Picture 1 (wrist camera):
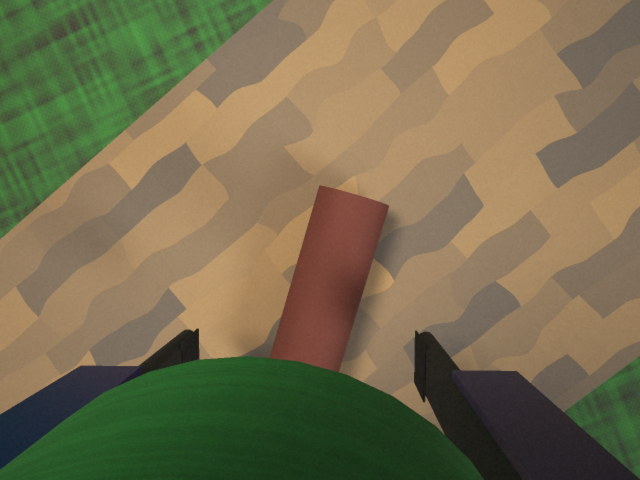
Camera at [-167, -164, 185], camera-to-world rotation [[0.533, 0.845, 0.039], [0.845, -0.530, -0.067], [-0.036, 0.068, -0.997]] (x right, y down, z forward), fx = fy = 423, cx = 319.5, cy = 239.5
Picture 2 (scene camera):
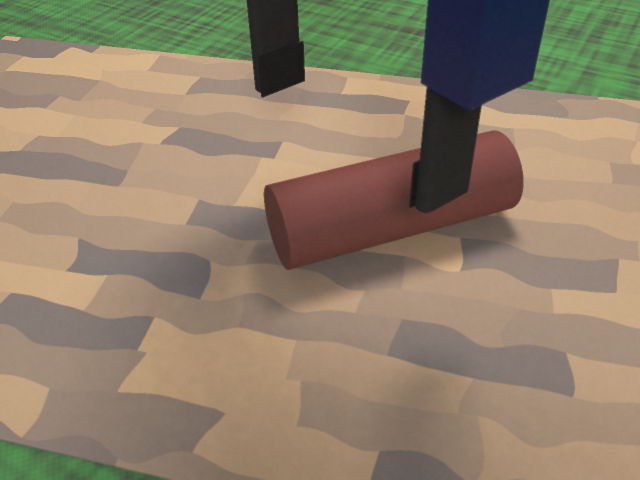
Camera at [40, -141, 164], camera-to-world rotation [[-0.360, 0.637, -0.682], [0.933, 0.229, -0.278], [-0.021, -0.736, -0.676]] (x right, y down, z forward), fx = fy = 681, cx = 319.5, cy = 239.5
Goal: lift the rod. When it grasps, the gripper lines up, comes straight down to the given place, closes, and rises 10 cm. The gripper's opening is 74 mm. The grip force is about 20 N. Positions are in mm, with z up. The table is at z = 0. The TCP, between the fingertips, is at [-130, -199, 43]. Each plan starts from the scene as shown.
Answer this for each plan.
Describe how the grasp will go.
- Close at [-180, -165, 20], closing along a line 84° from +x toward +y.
It slips out as the fingers close.
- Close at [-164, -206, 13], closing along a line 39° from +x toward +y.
A finger hits the rod on the way in.
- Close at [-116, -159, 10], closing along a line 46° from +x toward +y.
A finger hits the rod on the way in.
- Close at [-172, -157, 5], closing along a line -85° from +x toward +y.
A finger catches its edge, and pushes it aside.
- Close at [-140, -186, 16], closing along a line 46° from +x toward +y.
It's held firmly, and lifts cleanly.
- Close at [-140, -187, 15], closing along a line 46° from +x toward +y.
It's held firmly, and lifts cleanly.
